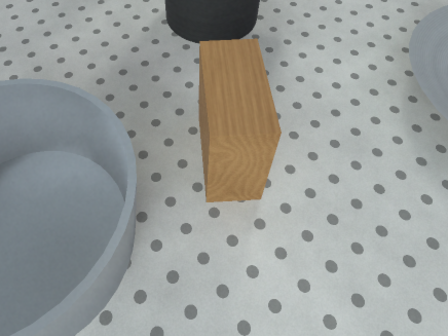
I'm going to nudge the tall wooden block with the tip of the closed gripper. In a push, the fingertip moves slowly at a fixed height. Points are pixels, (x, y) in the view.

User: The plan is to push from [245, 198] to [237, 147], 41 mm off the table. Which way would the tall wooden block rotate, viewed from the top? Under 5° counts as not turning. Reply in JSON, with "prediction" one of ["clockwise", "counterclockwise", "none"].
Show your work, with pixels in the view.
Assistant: In the view, it goes mostly up.
The center of mass is at [231, 122]. Projected to the push's height, it's at [232, 112].
The push's line passes through the center of mass.
Pushing up, through the center of mass, slides it with almost no turn.
Answer: {"prediction": "none"}
